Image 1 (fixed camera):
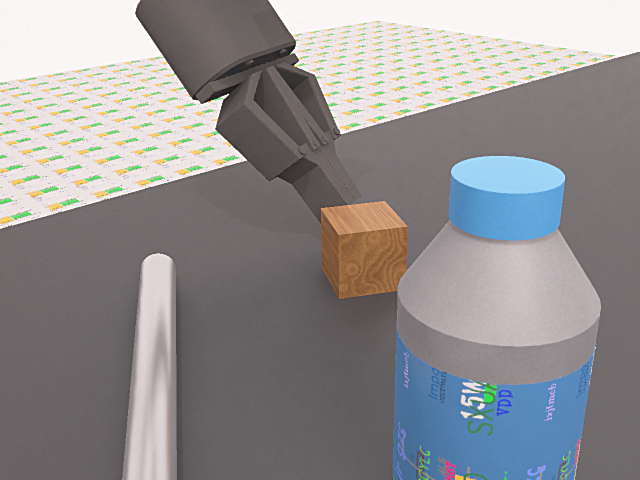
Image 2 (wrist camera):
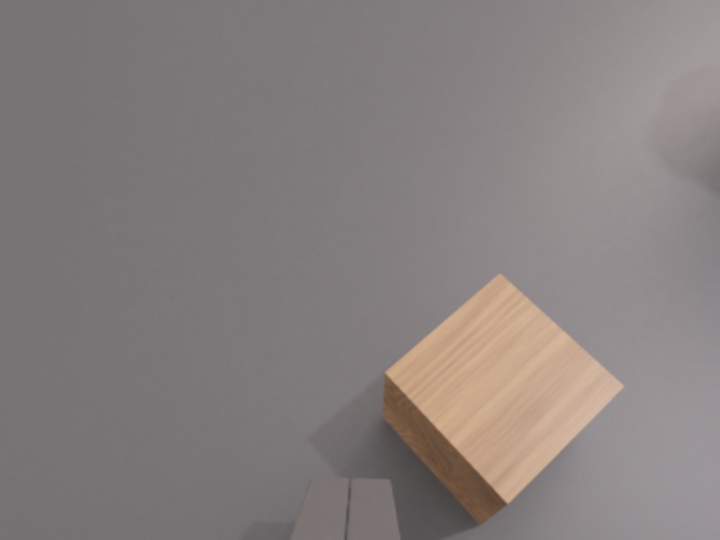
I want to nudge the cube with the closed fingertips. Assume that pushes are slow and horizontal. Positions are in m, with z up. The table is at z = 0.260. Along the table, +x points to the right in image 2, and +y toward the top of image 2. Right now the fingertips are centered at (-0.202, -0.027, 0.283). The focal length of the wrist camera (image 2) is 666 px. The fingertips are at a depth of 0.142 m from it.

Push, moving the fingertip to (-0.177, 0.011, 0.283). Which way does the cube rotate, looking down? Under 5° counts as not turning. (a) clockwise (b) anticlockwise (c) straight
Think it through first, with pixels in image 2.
The push goes from (349, 528) to (455, 359).
In image 2, it goes mostly up.
The center of mass is at (490, 402). Projected to the push's height, it's at (493, 397).
The push's line passes left of the center of mass.
Pushing up, left of the center of mass, turns it clockwise.
Answer: a

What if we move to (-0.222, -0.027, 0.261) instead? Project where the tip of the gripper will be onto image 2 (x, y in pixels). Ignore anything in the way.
(273, 539)

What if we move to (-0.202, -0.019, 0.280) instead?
(350, 494)
